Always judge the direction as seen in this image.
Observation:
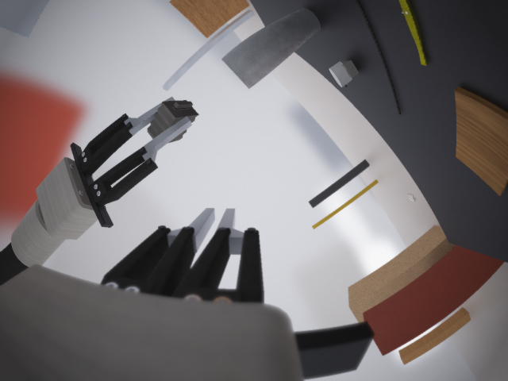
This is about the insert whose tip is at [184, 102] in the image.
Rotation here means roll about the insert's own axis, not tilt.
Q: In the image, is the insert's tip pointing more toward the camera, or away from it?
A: Toward
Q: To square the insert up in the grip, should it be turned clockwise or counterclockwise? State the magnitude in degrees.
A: 9° clockwise
